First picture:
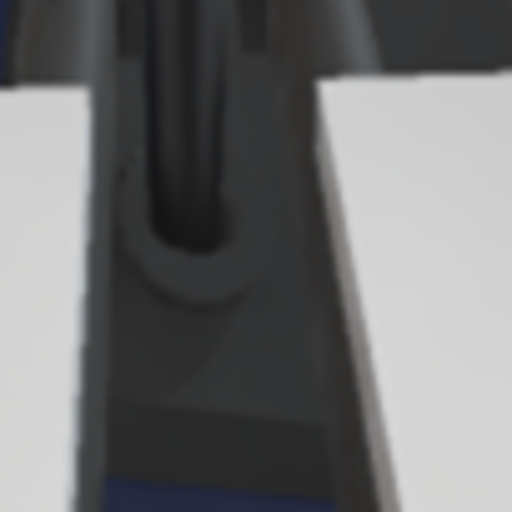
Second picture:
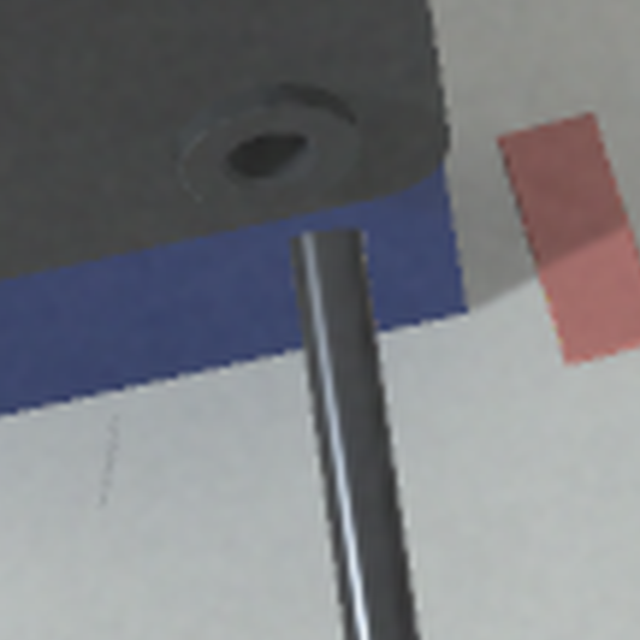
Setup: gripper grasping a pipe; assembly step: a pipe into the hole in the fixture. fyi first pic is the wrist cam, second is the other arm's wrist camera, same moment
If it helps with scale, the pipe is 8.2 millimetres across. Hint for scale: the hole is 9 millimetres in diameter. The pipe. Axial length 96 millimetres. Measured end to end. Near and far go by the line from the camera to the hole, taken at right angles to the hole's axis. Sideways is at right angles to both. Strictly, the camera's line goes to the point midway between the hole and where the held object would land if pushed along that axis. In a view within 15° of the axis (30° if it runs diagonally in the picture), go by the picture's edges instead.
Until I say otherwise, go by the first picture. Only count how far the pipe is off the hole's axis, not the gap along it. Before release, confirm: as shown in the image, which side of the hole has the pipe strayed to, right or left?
Left

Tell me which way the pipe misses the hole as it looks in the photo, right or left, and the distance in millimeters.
Left, 1.1 millimeters

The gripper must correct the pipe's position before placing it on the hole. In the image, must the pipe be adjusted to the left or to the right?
To the right

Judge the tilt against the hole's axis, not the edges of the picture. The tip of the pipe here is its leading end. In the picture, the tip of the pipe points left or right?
right

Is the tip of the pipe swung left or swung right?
It's swung right.

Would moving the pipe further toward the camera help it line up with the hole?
No
